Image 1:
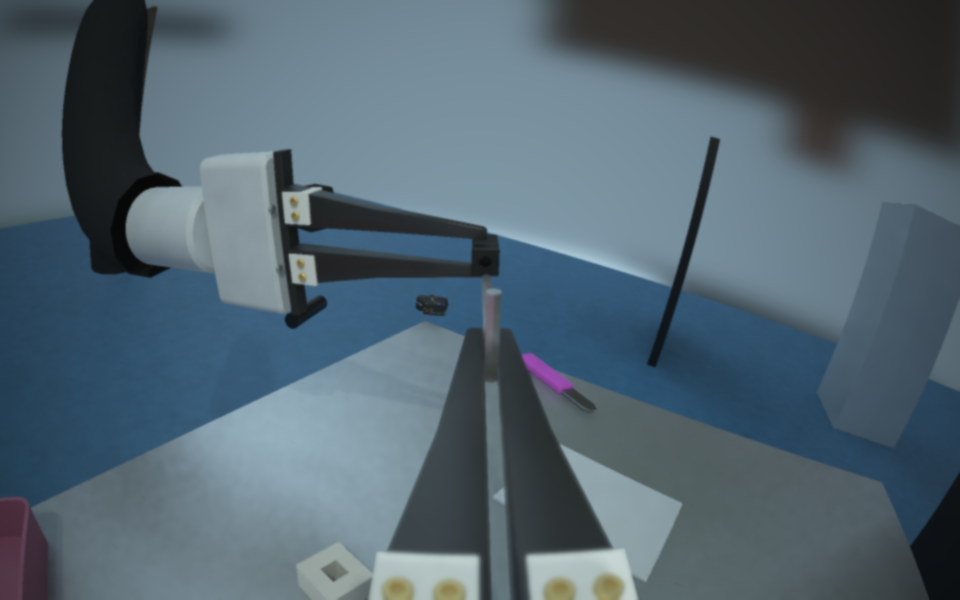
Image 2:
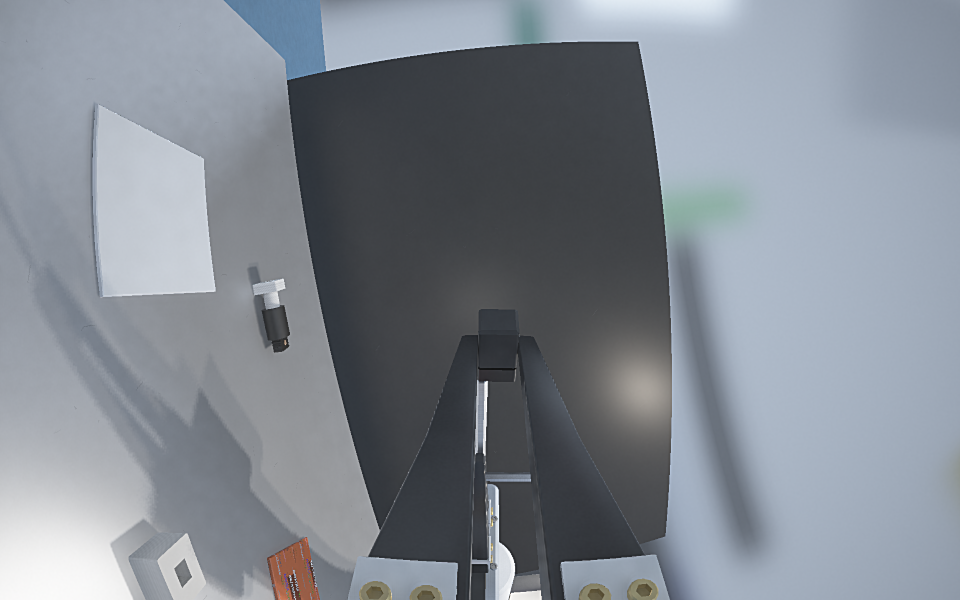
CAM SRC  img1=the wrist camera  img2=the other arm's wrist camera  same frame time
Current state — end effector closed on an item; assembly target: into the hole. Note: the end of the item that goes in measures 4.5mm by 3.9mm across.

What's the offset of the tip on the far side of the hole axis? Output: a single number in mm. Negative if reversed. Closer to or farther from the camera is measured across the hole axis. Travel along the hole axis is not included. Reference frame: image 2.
0
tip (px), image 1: (486, 278)
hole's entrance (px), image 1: (485, 262)
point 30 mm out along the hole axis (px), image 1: (486, 289)
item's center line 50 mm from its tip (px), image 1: (489, 334)
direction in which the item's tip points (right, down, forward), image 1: [-0.01, -0.41, 0.91]
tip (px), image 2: (481, 378)
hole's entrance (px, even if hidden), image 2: (496, 369)
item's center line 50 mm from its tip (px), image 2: (480, 451)
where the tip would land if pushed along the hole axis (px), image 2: (481, 368)
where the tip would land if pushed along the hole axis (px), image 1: (486, 274)
